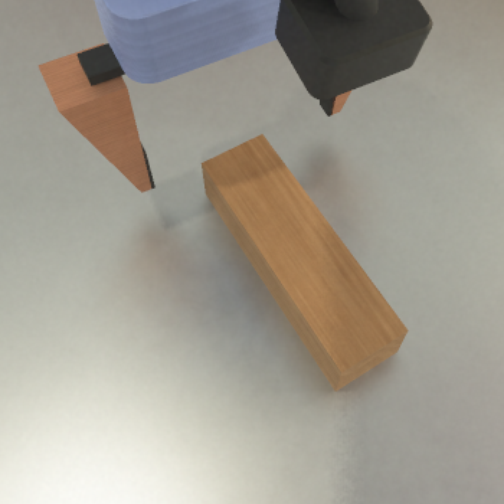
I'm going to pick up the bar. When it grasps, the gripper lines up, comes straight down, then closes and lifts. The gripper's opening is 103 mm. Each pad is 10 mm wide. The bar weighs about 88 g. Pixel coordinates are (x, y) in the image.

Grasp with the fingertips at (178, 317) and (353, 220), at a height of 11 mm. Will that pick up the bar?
Yes
